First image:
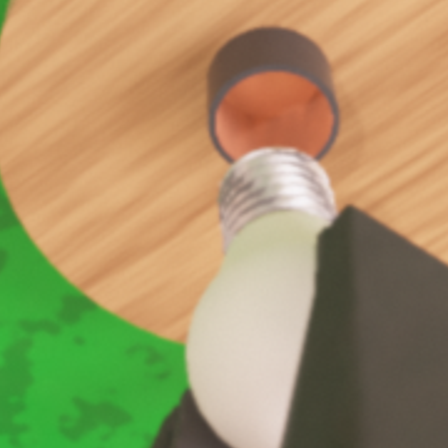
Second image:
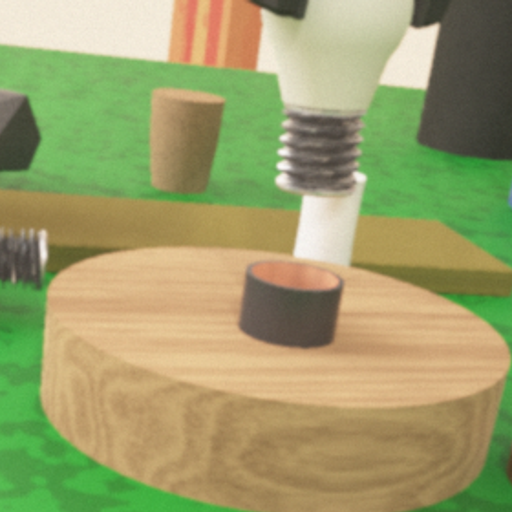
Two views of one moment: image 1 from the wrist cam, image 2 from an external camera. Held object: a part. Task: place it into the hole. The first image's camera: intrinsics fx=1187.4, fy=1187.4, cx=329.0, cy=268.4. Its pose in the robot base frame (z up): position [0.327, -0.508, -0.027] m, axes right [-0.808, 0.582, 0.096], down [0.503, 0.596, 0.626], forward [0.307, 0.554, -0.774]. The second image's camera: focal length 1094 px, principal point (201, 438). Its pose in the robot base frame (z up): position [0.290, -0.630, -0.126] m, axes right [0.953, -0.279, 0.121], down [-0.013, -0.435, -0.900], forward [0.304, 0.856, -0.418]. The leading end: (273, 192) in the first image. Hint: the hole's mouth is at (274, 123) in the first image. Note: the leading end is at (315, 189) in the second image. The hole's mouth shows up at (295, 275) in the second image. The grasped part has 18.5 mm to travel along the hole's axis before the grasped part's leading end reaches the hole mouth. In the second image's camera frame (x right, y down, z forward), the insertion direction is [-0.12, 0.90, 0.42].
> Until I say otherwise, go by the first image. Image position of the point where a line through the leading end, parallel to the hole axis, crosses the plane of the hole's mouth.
(266, 125)

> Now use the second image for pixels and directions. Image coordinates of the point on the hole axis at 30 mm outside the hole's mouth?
(318, 131)

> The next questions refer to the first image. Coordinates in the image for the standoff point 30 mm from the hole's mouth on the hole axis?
(287, 237)

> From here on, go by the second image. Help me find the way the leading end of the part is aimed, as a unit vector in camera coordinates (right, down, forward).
[-0.07, 0.91, 0.42]

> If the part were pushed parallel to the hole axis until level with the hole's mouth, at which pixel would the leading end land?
(301, 276)

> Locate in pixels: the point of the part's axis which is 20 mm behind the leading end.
(327, 87)

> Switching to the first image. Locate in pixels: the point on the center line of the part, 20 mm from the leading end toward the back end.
(289, 276)

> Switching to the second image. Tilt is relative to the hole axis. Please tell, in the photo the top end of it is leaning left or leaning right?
left
